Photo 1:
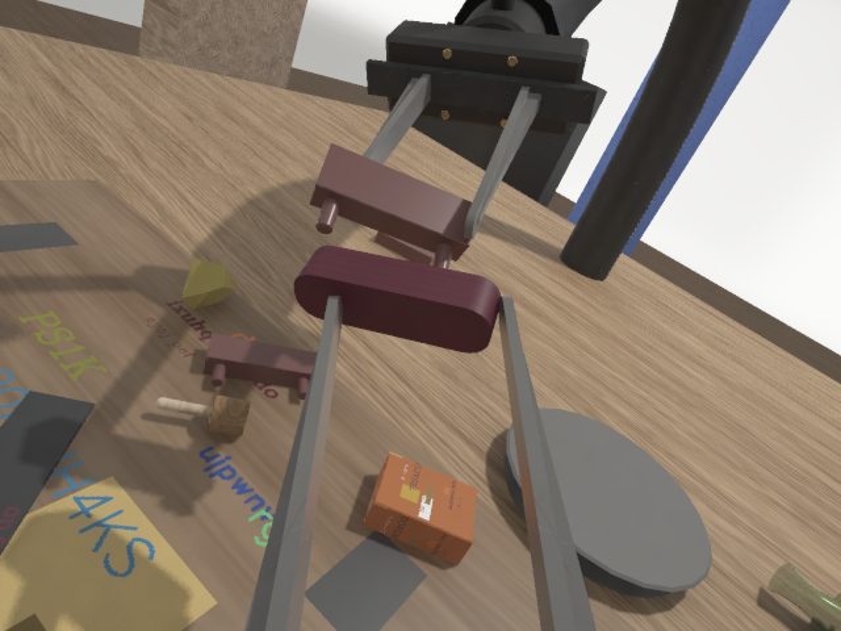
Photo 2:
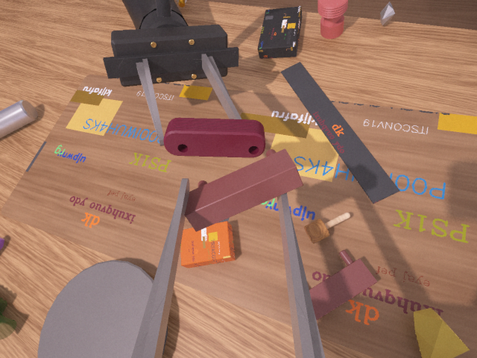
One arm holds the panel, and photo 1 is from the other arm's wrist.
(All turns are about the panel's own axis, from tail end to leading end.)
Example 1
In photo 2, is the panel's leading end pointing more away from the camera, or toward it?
away
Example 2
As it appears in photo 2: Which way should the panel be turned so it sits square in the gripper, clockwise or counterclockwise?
clockwise
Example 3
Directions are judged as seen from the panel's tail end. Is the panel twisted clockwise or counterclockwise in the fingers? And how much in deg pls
counterclockwise, 26°
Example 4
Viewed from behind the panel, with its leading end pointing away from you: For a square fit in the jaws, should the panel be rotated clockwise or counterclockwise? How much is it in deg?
clockwise, 26°
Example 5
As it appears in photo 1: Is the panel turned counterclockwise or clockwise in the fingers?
clockwise
